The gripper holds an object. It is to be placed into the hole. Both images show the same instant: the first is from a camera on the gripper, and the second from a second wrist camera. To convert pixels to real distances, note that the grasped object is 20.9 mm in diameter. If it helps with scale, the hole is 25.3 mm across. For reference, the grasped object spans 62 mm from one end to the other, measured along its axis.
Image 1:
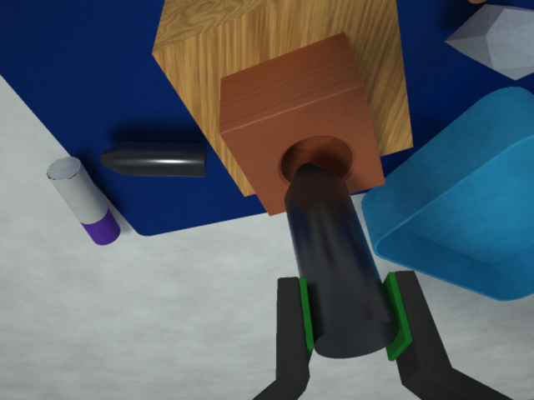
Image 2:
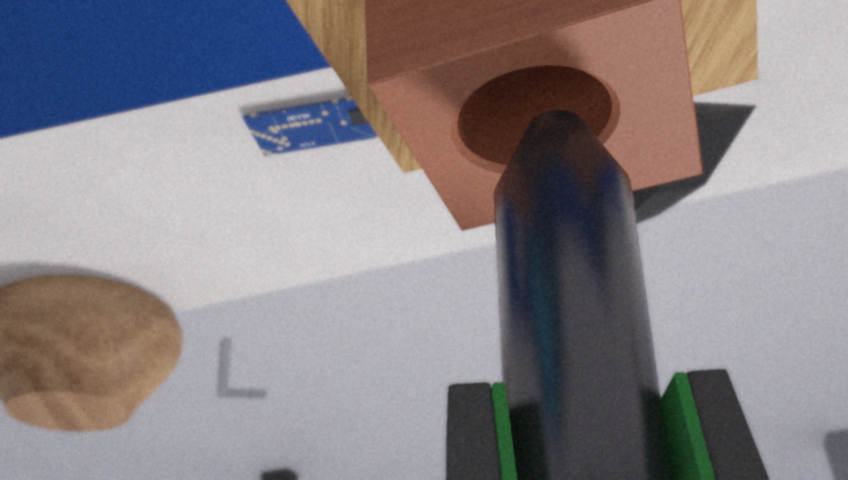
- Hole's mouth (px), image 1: (317, 166)
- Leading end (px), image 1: (308, 171)
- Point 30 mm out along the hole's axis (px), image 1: (330, 236)
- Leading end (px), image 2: (555, 126)
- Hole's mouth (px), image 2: (535, 124)
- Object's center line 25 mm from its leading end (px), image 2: (568, 265)
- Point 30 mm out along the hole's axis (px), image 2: (561, 287)
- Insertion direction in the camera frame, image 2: [-0.06, -0.85, 0.52]
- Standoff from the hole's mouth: 1.4 mm
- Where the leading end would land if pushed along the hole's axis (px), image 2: (554, 120)
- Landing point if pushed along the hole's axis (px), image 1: (308, 168)

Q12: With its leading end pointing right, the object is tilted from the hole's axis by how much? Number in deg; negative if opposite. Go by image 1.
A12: -4

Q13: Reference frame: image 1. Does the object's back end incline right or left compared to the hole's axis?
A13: Right

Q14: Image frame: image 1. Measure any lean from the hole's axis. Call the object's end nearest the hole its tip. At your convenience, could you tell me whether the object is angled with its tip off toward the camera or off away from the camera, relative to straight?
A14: Away

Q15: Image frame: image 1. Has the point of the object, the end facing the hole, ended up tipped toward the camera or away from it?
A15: Away from it

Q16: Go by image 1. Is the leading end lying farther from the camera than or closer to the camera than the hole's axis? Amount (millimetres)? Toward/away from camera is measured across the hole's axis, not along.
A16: 0.4 mm farther

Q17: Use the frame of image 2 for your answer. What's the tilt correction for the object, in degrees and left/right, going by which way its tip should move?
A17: 4° left

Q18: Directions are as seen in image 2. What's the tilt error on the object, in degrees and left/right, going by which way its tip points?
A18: 4° right

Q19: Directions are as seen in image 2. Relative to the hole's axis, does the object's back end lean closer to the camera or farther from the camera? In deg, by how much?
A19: 2° farther

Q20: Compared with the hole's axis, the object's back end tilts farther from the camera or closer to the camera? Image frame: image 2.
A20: Farther
